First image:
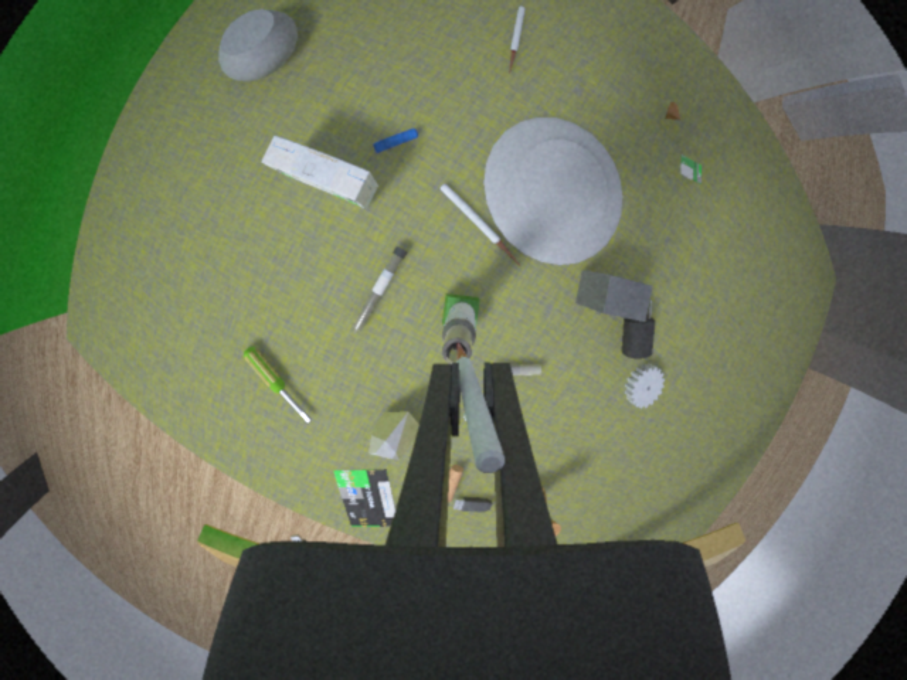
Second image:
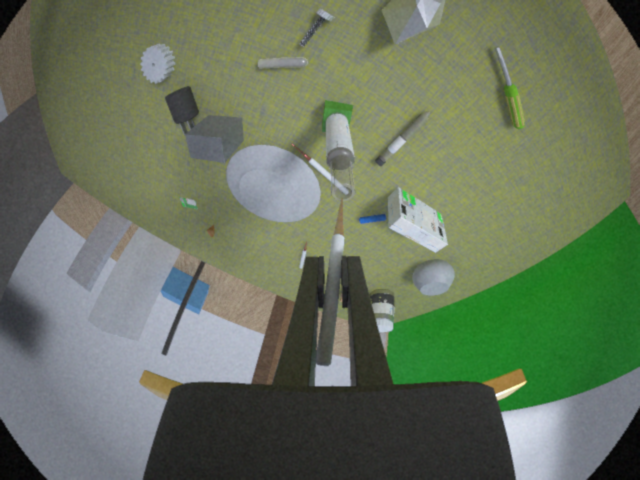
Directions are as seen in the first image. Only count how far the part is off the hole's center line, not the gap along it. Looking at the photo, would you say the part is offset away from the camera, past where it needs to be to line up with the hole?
No
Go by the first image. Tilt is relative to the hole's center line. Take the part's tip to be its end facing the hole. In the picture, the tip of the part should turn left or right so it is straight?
right
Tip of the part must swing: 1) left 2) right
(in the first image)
2
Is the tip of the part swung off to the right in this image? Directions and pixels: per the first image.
No.
